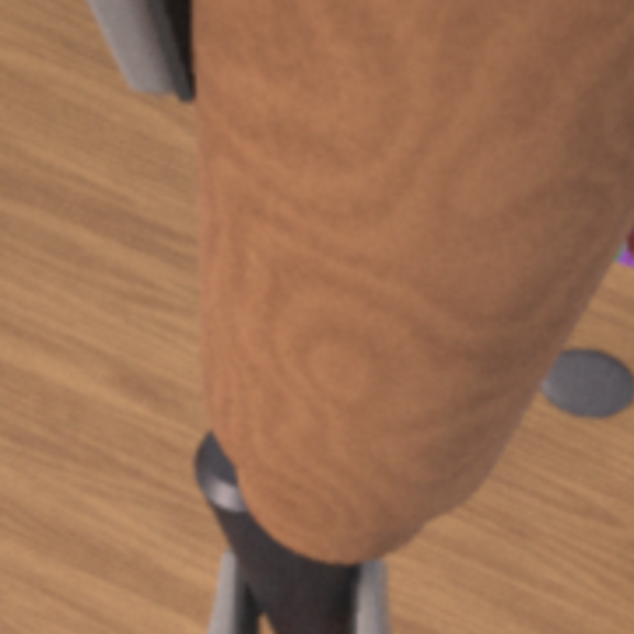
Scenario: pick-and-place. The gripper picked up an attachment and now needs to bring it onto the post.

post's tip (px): (255, 448)
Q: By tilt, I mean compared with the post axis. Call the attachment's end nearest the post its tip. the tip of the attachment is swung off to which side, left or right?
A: left
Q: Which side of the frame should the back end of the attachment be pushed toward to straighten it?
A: Left
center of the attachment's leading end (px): (340, 472)
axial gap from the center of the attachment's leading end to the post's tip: 3.8 mm
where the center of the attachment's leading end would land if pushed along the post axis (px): (345, 490)
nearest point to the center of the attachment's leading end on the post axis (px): (248, 428)
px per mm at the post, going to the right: 8.0
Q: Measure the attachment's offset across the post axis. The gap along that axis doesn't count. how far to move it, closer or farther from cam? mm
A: farther, 10.3 mm
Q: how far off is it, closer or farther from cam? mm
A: closer, 10.3 mm
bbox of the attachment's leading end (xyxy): [236, 386, 437, 564]
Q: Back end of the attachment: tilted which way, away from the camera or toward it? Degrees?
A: Toward the camera, 13°
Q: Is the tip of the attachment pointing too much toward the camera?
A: No
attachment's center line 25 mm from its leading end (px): (373, 344)
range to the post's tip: 12.1 cm
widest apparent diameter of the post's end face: 103 px
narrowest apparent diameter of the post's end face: 79 px
